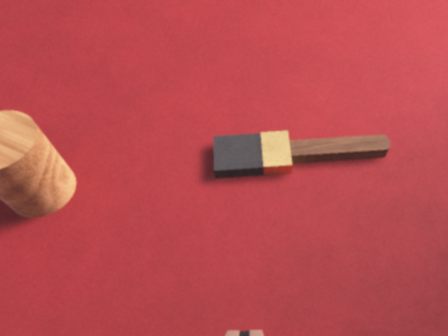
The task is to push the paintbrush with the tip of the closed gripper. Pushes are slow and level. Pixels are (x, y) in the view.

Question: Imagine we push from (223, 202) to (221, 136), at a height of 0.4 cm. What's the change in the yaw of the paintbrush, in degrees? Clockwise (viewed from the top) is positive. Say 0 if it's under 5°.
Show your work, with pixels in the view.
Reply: In the view, it goes mostly up.
The center of mass is at (287, 152).
The push's line passes left of the center of mass.
Pushing up, left of the center of mass, turns it clockwise.
Answer: 28
